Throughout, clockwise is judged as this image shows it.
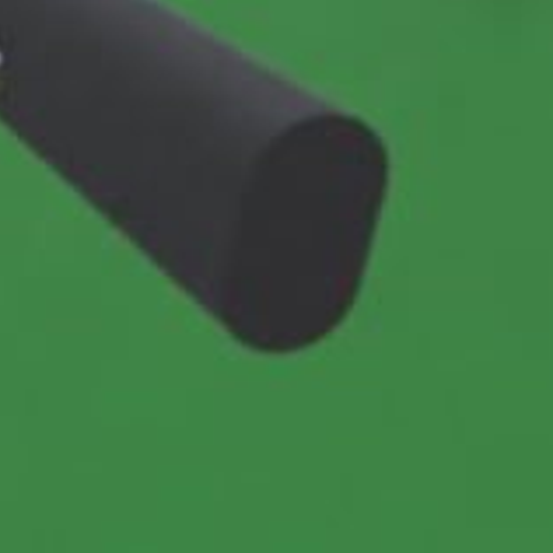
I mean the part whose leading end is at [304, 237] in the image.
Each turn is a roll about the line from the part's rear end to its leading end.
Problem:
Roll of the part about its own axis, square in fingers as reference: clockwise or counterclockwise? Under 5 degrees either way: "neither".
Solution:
clockwise
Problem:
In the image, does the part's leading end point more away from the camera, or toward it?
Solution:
toward
